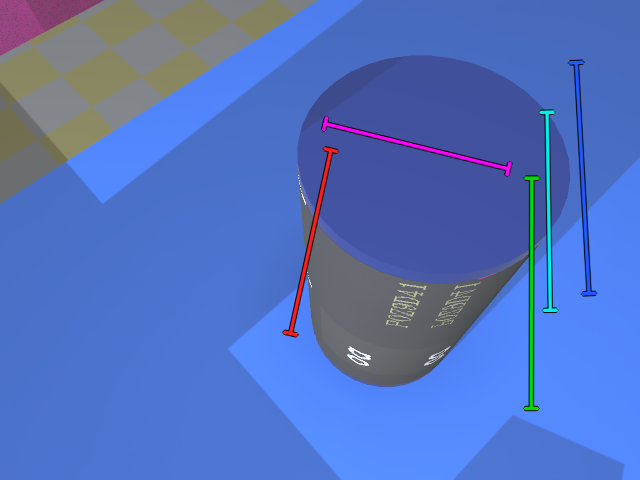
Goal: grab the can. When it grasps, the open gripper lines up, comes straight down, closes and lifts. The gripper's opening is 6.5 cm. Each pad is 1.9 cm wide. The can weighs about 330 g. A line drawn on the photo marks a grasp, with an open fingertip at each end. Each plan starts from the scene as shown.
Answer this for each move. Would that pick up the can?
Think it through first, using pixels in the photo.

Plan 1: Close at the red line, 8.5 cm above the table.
Open fingertips: (290, 333) and (330, 150)
Way in: a finger hits the can at (362, 67).
Answer: No.

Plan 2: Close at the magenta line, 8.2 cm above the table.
Open fingertips: (325, 123) and (508, 168)
Way in: clear.
The fingers overlap it by 4.0 cm from their tips.
They meet a corner or a slope.
That's too steep for friction to hold.
Answer: No.
